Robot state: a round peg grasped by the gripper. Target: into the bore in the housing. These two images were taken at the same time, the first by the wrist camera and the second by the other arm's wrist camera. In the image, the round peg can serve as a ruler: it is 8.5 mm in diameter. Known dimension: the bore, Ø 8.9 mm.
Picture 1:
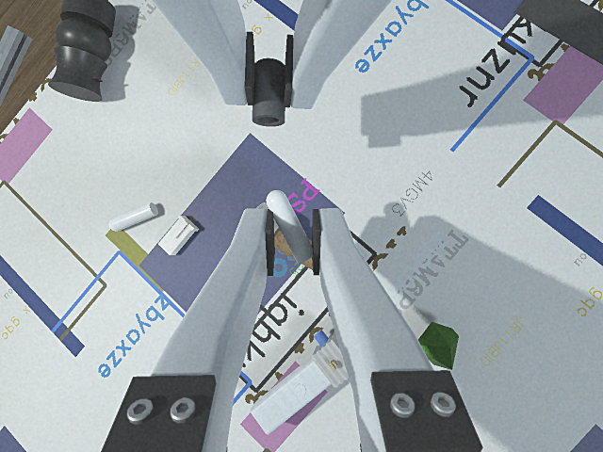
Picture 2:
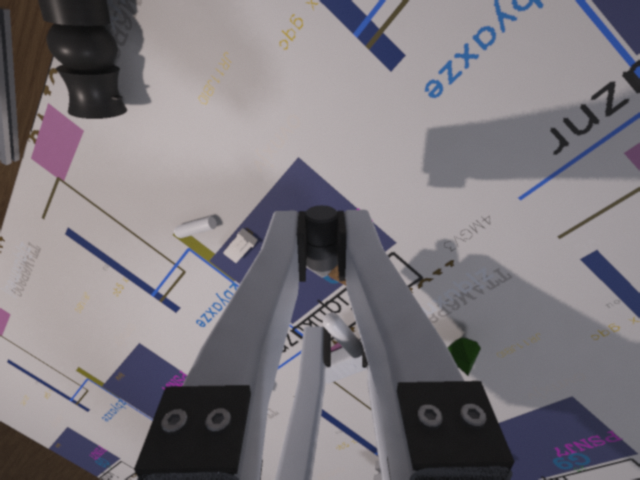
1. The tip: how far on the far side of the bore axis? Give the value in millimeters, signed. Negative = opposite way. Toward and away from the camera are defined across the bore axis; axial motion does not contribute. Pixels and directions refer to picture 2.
-2

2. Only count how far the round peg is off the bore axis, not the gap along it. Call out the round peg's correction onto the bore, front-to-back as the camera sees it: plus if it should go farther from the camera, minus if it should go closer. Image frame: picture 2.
+2 mm

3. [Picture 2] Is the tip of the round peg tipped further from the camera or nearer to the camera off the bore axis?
nearer

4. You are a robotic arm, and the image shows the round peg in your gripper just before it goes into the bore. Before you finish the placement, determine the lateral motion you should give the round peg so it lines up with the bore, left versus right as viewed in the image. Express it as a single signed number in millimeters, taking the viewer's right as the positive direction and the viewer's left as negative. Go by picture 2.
-2 mm

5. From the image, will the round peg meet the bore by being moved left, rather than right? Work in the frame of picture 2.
Yes

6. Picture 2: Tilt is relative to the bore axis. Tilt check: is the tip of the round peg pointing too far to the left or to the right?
left

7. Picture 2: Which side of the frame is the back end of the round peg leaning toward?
Right
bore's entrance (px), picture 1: (268, 121)
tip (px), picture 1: (272, 191)
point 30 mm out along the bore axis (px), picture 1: (266, 192)
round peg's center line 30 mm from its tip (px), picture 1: (305, 256)
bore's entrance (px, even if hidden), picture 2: (322, 262)
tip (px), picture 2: (327, 316)
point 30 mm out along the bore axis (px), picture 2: (322, 314)
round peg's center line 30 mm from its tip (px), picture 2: (356, 349)
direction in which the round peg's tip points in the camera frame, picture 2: [-0.49, -0.67, -0.56]
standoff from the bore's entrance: 30 mm
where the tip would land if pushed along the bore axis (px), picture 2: (327, 264)
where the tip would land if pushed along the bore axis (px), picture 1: (273, 119)

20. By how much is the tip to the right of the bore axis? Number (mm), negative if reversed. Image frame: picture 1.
2

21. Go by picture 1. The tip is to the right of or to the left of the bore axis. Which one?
right
